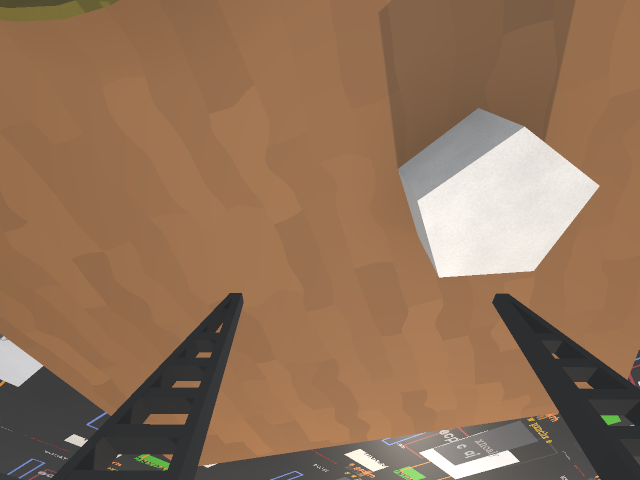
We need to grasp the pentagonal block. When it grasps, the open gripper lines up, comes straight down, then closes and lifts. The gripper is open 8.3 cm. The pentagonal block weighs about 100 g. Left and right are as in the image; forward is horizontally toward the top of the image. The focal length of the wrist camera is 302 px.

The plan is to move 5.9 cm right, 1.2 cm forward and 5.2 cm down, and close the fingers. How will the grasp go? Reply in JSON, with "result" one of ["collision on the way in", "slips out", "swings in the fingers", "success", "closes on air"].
{"result": "success"}

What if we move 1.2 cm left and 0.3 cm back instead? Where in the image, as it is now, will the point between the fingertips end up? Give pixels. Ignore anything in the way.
(331, 304)

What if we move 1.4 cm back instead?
(364, 327)

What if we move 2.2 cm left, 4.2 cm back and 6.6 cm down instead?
(309, 271)

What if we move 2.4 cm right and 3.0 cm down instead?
(416, 246)

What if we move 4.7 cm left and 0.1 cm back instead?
(226, 299)
